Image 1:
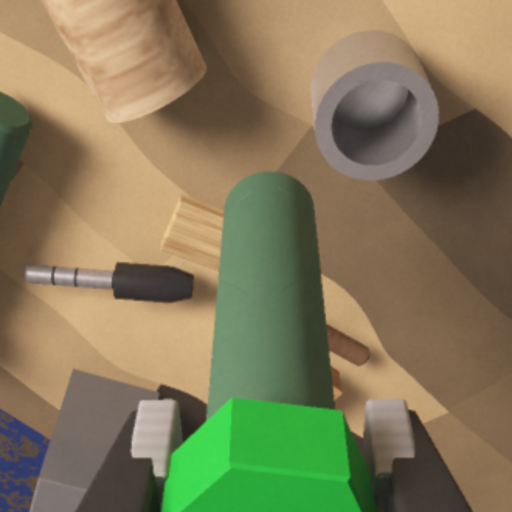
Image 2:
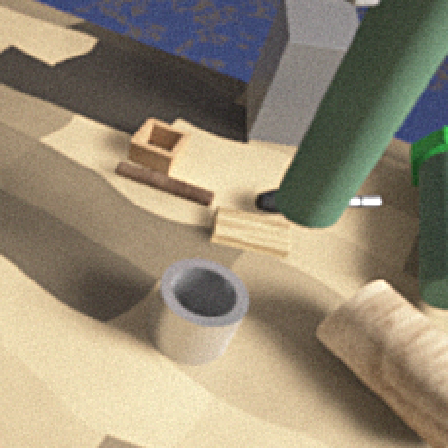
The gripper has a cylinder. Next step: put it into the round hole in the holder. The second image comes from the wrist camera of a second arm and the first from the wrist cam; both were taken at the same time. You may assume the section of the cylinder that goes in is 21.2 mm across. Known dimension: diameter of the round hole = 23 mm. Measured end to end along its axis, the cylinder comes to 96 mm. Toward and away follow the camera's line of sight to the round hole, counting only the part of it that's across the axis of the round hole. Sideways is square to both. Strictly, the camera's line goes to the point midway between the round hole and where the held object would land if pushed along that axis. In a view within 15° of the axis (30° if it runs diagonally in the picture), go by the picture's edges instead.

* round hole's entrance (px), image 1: [376, 124]
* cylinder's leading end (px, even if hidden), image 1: [268, 210]
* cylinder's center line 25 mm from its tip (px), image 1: [269, 267]
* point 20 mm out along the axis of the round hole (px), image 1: [384, 156]
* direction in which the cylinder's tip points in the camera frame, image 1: [0.05, -0.62, 0.78]
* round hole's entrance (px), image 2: [204, 291]
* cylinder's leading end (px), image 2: [304, 208]
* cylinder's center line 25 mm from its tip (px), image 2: [339, 149]
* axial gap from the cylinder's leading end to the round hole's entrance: 32.3 mm
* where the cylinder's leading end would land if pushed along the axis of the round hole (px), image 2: [269, 270]
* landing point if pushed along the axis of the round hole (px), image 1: [269, 152]

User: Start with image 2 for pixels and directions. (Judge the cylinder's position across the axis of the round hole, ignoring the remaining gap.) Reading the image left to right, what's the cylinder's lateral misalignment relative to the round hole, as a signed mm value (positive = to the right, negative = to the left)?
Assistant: +16.5 mm

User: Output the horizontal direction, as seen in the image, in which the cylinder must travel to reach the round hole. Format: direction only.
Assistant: left

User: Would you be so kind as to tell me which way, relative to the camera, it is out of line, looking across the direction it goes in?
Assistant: Away from the camera

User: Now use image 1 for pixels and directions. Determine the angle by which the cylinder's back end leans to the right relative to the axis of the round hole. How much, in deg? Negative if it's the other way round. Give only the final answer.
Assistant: 1

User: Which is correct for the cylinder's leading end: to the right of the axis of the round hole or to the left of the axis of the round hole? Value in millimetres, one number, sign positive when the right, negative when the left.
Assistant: -28.4

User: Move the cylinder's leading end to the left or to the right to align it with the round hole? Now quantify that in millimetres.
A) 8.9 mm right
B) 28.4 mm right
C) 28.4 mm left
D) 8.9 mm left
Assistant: B
